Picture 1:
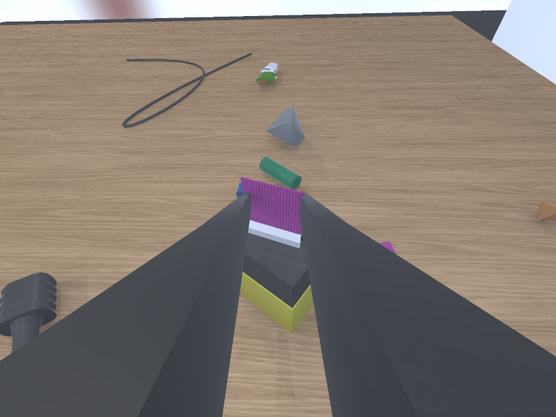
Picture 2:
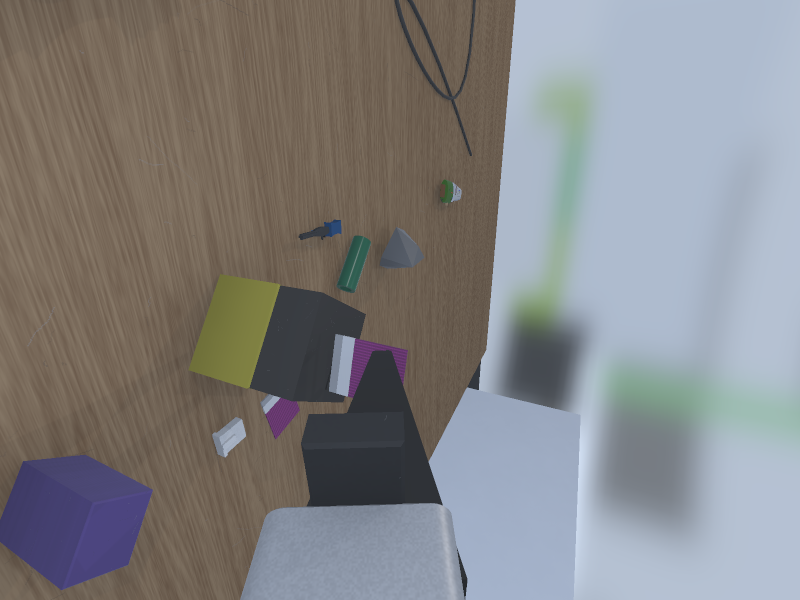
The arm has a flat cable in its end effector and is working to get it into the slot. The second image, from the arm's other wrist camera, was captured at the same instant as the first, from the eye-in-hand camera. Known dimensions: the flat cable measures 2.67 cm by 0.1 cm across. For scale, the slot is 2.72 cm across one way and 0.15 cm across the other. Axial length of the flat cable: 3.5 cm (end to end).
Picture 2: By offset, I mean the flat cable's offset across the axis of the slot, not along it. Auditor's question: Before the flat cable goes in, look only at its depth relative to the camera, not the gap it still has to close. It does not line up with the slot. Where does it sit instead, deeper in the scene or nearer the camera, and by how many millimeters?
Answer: Nearer the camera, 13.5 mm
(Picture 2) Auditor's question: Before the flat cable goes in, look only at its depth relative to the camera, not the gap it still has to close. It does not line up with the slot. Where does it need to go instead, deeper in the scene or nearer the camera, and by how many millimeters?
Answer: Deeper in the scene, 13.5 mm
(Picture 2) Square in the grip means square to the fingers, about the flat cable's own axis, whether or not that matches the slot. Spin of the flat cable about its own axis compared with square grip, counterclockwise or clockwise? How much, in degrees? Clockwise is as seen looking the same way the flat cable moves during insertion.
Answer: Clockwise, 22°
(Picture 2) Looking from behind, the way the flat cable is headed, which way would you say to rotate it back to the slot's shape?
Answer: Clockwise.
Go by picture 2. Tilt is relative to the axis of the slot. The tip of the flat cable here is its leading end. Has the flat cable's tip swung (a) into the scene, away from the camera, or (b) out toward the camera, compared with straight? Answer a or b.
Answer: b
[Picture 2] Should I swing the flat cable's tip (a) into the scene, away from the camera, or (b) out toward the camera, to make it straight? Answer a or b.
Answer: a
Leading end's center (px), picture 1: (273, 239)
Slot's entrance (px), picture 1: (289, 231)
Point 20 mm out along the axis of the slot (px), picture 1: (289, 205)
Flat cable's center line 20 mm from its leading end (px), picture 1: (272, 211)
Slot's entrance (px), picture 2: (333, 361)
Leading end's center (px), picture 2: (332, 362)
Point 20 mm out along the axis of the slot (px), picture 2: (368, 370)
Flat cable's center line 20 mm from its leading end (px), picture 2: (371, 372)
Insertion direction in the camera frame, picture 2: [-0.91, -0.15, 0.39]
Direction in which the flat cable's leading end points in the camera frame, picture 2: [-0.92, -0.16, 0.37]
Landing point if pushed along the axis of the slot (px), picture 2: (318, 359)
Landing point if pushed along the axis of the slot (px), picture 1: (274, 248)
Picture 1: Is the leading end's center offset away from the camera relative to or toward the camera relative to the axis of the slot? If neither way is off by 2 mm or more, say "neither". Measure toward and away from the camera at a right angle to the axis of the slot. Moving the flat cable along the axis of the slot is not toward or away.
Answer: Toward
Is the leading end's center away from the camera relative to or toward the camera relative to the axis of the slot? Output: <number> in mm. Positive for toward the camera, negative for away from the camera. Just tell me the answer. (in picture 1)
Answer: 10.6
